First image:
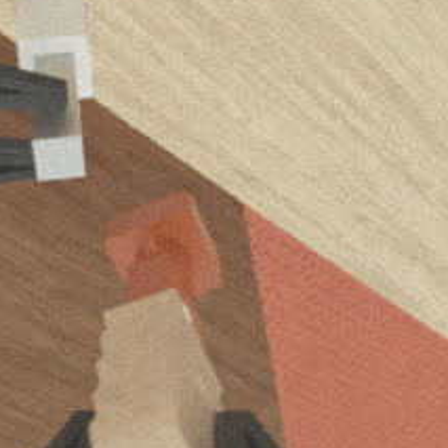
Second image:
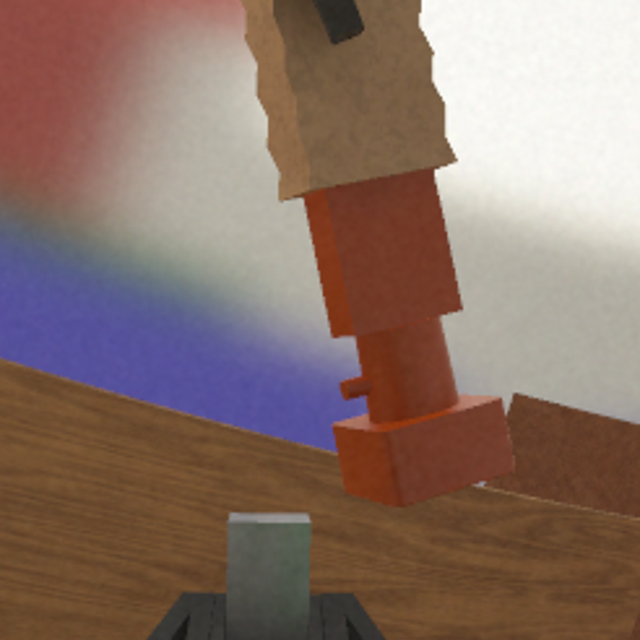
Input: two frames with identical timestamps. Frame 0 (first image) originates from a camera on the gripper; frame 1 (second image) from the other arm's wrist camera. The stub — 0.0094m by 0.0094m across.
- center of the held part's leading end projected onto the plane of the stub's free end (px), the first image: (162, 233)
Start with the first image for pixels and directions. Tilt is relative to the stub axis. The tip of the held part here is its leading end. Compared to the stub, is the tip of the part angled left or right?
Right.
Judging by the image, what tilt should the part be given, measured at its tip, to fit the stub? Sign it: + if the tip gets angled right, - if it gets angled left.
-6°
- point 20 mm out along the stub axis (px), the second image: (271, 351)
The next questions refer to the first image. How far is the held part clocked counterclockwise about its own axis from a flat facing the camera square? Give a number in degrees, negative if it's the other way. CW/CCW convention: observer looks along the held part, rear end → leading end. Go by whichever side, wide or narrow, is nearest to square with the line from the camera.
22
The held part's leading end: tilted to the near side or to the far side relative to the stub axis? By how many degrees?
12° to the far side
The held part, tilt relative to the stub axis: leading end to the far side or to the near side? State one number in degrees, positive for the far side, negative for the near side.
12
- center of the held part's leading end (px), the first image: (163, 240)
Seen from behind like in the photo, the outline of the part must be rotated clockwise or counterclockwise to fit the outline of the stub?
clockwise
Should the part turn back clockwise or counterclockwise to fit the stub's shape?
clockwise
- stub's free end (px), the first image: (58, 158)
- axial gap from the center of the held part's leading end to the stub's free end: 2.4 mm
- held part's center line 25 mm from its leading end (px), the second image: (393, 305)
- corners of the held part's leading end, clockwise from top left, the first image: (106, 219), (188, 188), (220, 261), (140, 290)
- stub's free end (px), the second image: (269, 517)
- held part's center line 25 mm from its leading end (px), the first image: (164, 301)
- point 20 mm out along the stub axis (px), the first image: (61, 218)
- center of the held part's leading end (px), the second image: (428, 482)
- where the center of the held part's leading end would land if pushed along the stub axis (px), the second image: (428, 500)
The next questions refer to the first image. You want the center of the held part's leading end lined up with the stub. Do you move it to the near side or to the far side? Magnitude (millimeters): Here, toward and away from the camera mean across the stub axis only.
21.9 mm to the near side
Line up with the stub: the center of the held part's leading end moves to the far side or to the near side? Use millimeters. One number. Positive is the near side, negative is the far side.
21.9
